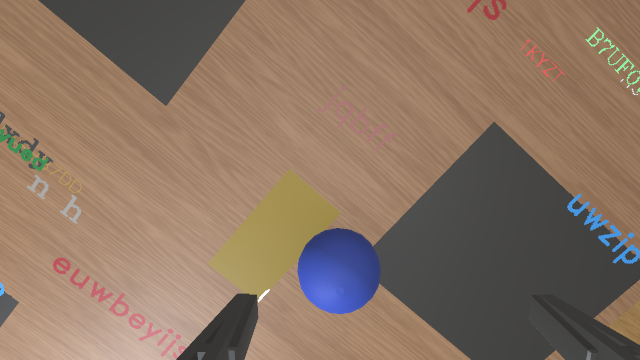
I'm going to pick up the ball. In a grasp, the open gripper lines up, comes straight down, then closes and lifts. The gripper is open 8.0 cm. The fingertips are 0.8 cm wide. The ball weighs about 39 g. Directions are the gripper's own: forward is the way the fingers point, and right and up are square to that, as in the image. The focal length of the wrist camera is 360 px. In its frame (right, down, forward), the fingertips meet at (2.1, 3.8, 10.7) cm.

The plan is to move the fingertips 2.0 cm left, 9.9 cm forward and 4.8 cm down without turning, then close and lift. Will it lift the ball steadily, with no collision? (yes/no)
yes
